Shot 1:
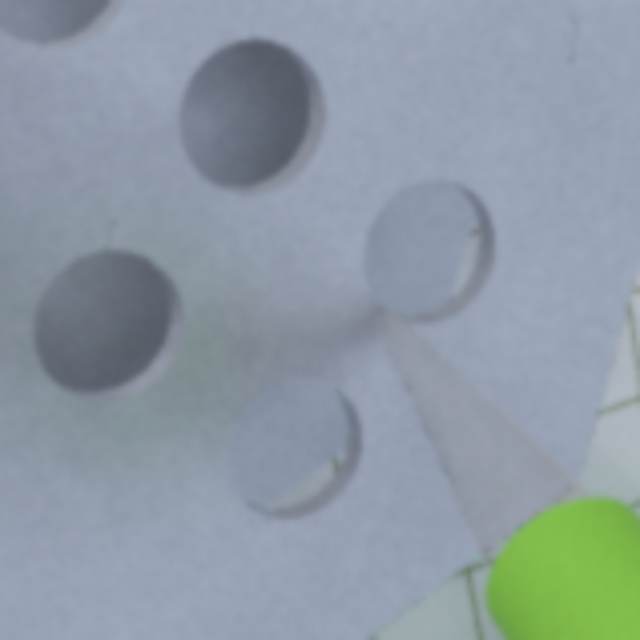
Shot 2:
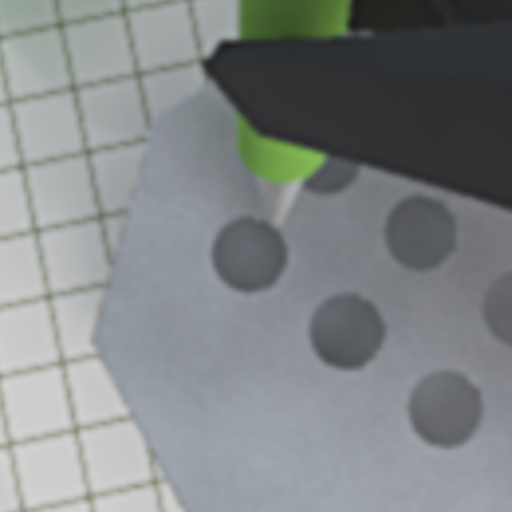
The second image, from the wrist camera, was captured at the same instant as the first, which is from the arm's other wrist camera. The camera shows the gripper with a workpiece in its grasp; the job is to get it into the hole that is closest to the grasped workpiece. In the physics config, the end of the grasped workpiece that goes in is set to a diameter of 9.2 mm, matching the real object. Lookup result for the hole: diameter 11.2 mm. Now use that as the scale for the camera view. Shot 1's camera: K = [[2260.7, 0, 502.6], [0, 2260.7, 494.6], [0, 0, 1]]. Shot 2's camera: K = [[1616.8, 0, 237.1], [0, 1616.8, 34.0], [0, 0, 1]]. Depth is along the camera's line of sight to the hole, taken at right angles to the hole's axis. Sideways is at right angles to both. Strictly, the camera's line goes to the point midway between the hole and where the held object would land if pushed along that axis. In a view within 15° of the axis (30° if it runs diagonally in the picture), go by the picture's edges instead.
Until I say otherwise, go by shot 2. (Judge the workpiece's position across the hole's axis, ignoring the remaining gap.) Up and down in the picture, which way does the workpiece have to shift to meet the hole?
Down

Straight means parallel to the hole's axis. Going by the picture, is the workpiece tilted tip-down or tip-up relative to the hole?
tip-down

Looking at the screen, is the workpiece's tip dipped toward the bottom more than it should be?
Yes

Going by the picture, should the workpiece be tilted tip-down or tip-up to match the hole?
tip-up

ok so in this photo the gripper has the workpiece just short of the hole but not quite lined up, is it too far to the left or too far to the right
too far to the right

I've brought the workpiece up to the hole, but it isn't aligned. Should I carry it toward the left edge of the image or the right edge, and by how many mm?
The left edge, 3.8 mm
